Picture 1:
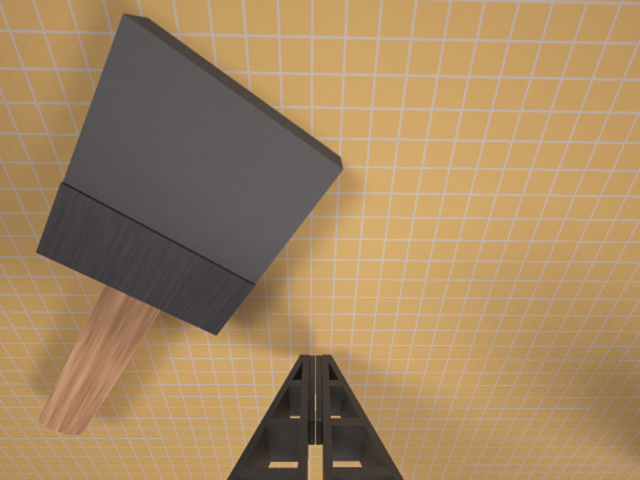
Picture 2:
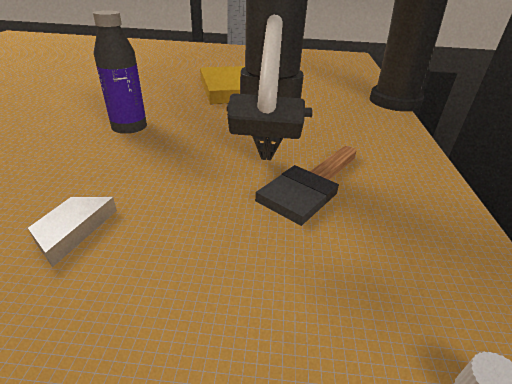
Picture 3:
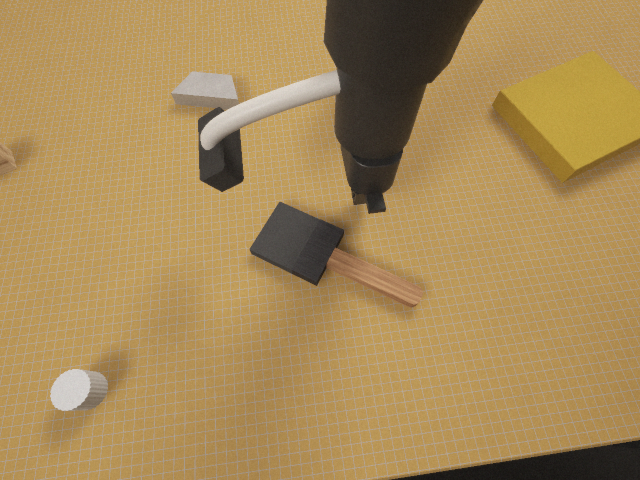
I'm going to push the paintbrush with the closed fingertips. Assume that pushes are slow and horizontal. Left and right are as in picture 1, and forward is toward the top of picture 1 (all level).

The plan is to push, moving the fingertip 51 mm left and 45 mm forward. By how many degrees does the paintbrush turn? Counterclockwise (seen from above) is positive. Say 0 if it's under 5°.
0
